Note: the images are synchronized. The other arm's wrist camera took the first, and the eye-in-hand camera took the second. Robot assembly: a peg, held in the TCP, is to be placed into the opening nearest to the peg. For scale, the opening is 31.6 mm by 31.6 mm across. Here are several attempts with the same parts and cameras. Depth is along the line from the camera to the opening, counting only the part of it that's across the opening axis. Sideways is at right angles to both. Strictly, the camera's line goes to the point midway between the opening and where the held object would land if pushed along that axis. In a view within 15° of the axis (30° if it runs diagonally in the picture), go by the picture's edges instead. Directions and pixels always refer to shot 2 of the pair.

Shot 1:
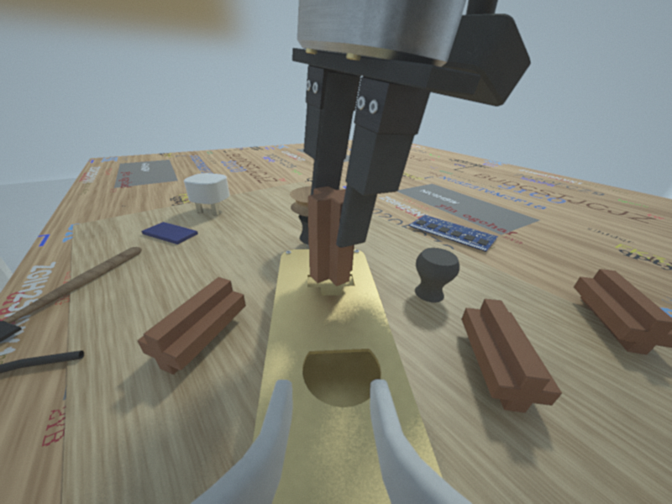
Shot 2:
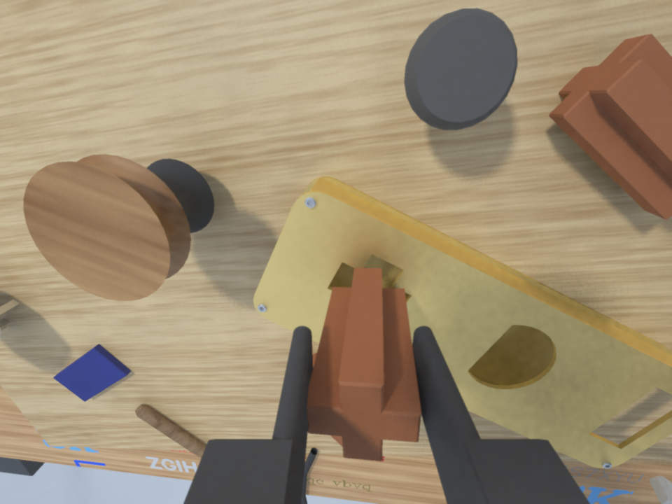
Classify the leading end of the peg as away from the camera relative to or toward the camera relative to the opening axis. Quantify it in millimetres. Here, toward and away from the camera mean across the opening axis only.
toward, 0.5 mm
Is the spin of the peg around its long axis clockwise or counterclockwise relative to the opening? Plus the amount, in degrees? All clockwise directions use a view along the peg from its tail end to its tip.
counterclockwise, 28°
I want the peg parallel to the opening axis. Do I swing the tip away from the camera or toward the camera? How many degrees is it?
0°
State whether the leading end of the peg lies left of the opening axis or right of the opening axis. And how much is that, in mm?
left, 0.1 mm

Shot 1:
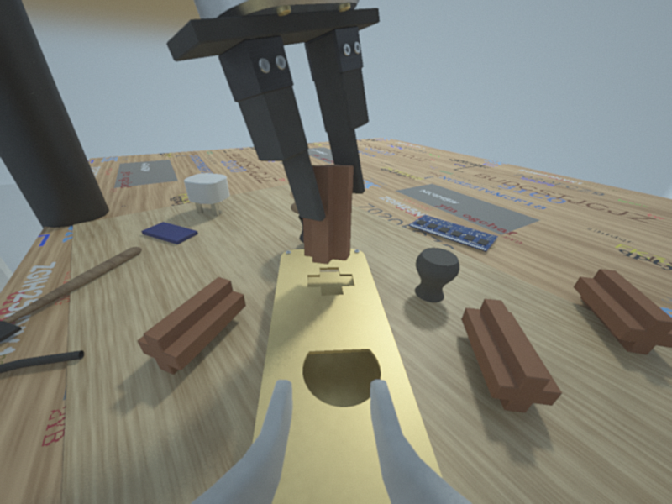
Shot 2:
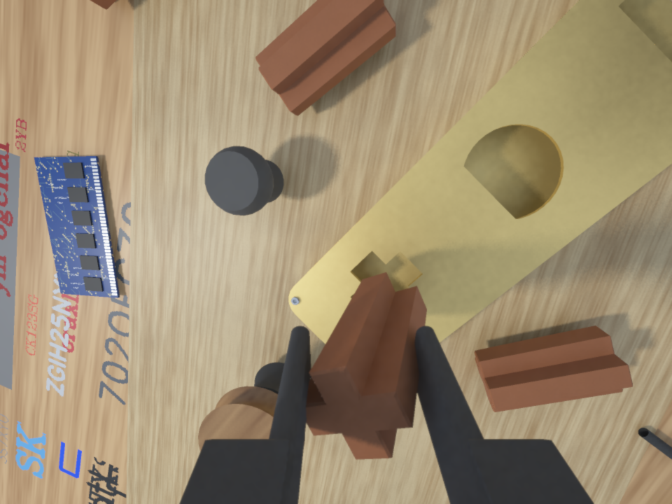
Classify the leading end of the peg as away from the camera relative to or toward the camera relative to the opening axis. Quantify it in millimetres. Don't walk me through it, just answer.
away, 1.7 mm
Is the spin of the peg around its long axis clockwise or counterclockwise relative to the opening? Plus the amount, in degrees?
clockwise, 22°
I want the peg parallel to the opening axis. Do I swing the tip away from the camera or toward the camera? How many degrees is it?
away, 9°
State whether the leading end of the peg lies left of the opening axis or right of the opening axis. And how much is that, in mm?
right, 2.0 mm

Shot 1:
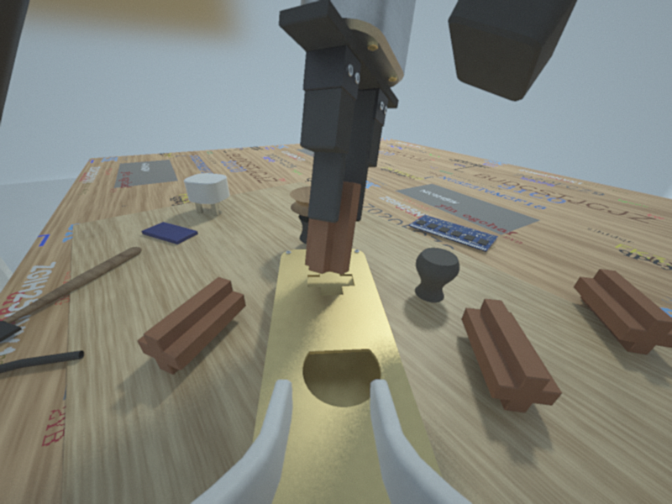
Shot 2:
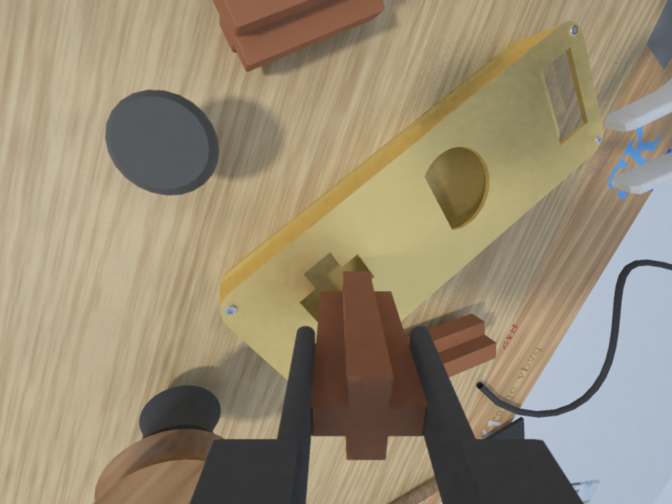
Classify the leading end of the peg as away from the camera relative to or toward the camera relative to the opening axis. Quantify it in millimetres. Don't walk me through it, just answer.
away, 3.2 mm
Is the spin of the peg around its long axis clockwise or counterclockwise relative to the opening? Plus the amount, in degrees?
clockwise, 35°
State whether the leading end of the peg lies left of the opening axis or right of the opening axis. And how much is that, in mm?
right, 1.8 mm

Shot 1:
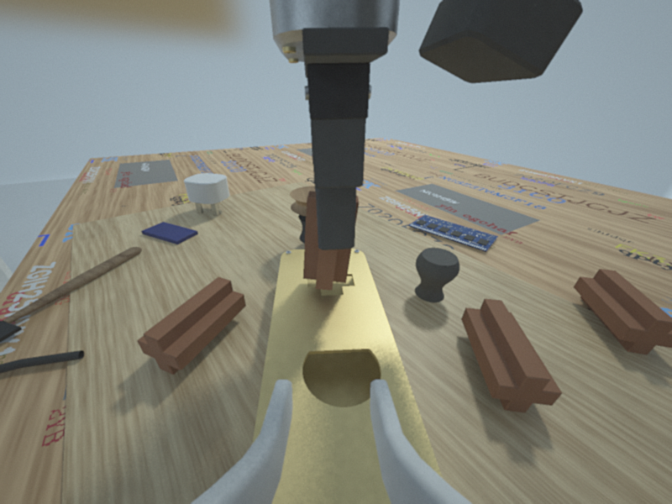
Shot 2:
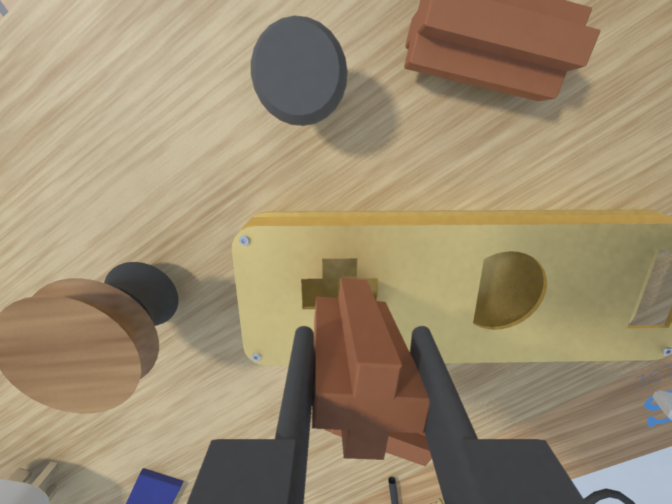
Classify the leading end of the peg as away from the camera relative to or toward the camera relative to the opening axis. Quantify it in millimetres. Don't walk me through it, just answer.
away, 4.5 mm
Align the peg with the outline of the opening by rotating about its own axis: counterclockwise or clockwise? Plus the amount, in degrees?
counterclockwise, 6°
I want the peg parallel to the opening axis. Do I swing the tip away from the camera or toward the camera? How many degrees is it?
toward, 4°
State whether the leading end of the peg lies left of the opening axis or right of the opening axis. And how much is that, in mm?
right, 3.4 mm

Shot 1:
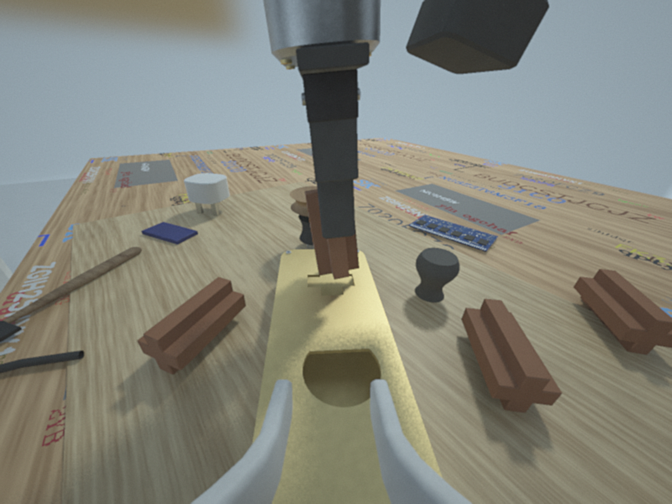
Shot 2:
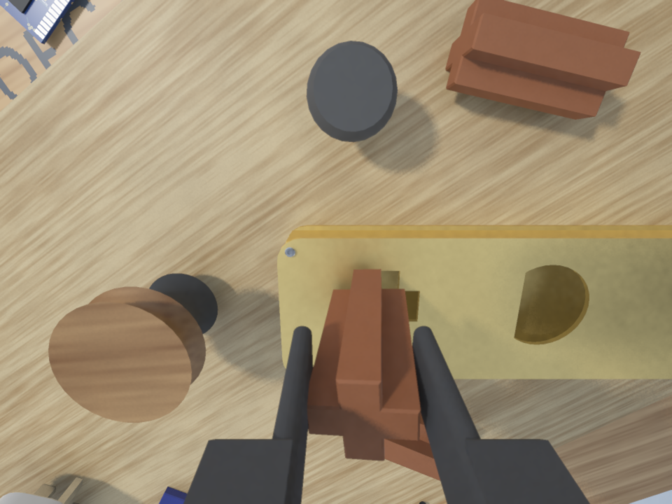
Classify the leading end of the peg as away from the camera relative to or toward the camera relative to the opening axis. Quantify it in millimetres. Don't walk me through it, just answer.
toward, 6.8 mm
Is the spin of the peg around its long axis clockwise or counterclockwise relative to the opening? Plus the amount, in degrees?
counterclockwise, 5°
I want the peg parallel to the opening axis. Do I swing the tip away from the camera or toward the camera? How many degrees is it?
away, 6°
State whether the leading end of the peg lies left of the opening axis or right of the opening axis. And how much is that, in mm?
left, 3.9 mm
